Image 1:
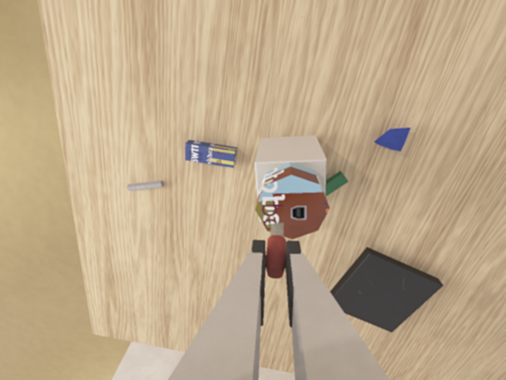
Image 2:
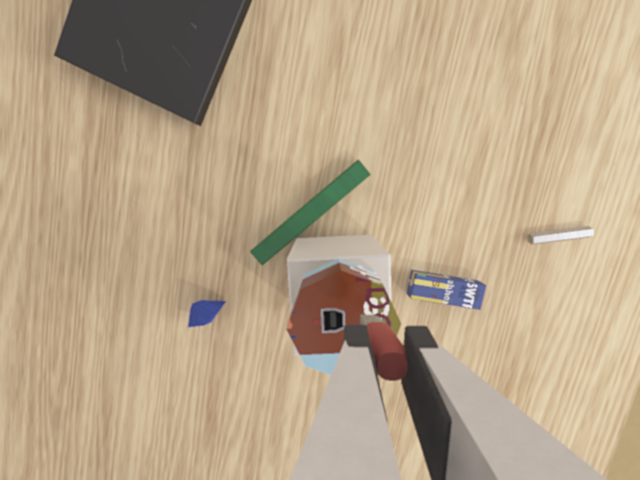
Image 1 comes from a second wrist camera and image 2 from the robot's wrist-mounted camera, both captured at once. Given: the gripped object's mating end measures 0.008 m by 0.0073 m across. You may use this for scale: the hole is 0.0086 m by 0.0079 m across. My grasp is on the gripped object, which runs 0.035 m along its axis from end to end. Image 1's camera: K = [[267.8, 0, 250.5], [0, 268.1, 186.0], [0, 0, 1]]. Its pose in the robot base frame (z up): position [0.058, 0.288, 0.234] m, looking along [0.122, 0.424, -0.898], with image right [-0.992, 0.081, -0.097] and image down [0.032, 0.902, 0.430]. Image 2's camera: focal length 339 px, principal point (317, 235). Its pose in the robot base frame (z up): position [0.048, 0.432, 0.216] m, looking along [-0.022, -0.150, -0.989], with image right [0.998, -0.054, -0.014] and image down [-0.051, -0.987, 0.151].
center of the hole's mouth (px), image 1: (298, 212)
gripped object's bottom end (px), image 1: (277, 227)
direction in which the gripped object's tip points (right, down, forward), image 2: [-0.01, -0.05, 1.00]
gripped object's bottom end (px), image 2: (370, 325)

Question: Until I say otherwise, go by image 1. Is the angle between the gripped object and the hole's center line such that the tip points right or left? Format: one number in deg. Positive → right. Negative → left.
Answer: 2

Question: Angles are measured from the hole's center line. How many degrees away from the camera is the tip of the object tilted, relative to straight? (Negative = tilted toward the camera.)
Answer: -6°
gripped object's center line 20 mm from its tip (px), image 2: (381, 345)
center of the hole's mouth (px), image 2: (333, 320)

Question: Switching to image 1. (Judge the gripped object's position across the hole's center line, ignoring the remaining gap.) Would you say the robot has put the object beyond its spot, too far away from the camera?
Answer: Yes

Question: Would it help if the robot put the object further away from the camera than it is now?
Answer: No
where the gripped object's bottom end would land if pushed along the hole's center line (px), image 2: (366, 312)
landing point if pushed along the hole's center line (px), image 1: (277, 216)
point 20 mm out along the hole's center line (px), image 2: (335, 343)
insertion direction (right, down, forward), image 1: [0.10, -0.43, 0.90]
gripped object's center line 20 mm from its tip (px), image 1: (276, 251)
